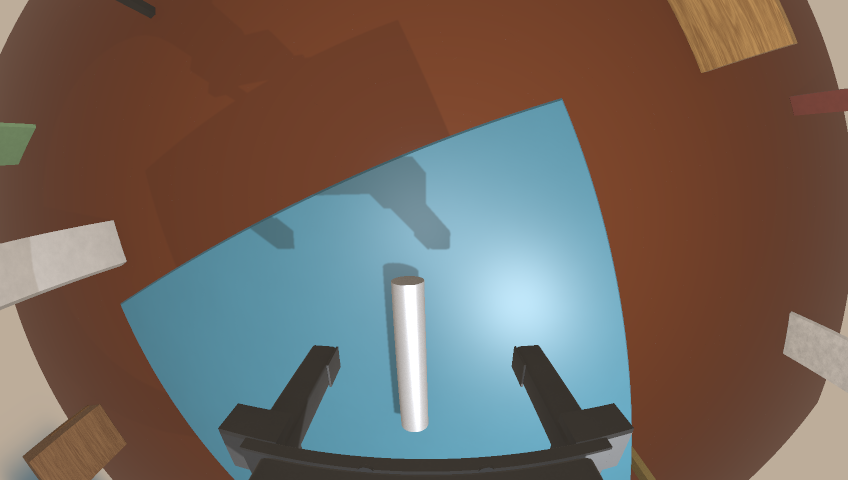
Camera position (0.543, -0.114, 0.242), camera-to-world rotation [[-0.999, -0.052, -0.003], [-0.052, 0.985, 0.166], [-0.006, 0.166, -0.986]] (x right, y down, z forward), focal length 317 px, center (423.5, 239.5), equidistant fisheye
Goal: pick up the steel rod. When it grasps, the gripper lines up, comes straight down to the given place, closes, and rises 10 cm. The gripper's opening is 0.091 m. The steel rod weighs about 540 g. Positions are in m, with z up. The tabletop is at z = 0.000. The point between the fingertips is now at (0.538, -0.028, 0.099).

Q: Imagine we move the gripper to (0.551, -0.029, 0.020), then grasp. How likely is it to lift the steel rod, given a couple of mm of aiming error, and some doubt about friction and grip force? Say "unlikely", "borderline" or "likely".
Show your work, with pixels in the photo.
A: Open fingertips: (348, 301) and (469, 302)
Their height above the table: 0.020 m
Way in: clear.
The fingers overlap it by 0.005 m from their tips.
They meet a corner or a slope.
That's too steep for friction to hold.
Answer: unlikely

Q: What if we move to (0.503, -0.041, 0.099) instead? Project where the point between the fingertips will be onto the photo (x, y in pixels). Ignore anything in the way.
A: (498, 339)

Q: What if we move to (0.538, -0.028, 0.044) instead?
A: (426, 317)

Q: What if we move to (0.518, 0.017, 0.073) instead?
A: (453, 397)

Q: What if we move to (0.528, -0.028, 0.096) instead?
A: (446, 357)

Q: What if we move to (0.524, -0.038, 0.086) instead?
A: (454, 332)

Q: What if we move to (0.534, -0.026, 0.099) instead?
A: (434, 362)

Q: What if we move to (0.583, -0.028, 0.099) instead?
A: (340, 352)

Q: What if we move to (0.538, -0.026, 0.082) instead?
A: (426, 345)
